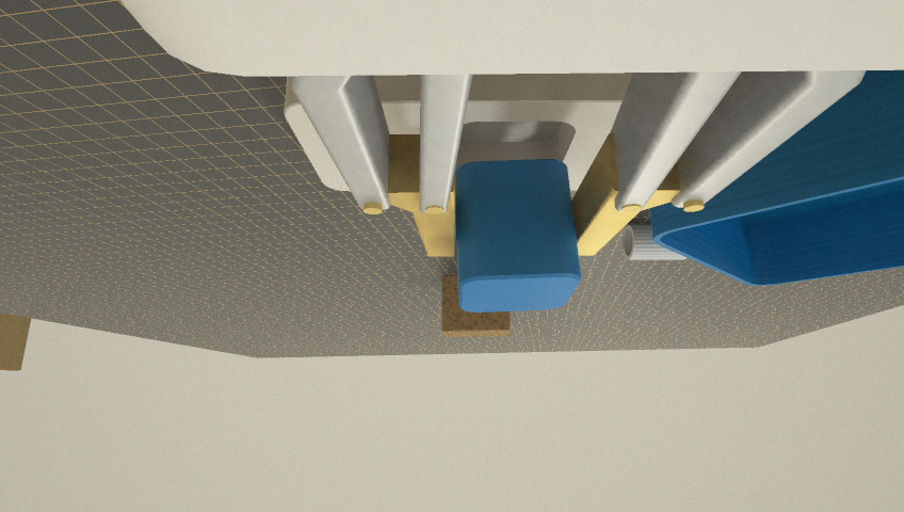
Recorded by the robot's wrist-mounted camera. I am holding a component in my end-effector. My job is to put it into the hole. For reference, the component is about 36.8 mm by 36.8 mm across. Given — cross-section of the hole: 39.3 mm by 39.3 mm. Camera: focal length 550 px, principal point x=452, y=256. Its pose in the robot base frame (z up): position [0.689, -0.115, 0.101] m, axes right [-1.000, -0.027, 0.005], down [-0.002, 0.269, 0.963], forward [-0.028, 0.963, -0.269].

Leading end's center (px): x=507, y=186
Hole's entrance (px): x=510, y=150
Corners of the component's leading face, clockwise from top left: x=457, y=162, x=567, y=158, x=550, y=207, x=457, y=210
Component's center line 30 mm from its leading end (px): x=514, y=268
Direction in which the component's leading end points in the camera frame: [-0.04, -0.93, 0.36]
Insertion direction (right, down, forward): [-0.01, -0.96, 0.27]
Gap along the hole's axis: 10.3 mm
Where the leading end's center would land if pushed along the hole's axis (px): x=506, y=159
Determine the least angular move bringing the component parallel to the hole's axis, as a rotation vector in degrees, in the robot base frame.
[-6, 2, 0]
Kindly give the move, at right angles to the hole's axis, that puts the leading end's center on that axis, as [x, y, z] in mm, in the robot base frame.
[-0.3, -6.9, 0.0]
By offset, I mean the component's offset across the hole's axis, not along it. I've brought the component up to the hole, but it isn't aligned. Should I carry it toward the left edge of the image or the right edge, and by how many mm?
The right edge, 1.3 mm
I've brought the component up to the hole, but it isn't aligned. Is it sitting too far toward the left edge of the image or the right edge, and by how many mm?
The left edge, 1.3 mm
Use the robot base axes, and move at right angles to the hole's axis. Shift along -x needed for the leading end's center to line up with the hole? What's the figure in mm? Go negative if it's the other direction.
0.3
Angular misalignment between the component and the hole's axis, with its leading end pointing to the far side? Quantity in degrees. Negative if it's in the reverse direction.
5
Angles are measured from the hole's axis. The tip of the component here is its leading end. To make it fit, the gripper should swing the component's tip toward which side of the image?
Right
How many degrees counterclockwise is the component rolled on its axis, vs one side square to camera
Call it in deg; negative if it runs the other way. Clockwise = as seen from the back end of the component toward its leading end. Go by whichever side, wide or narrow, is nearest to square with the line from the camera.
-7
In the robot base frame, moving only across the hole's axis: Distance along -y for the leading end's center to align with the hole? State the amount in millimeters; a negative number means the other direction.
6.9
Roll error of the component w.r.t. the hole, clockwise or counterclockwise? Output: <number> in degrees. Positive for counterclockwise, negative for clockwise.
1
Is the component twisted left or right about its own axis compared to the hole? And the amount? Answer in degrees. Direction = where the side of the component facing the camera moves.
Left, 1°
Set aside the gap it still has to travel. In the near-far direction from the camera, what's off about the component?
It's too far from the camera.
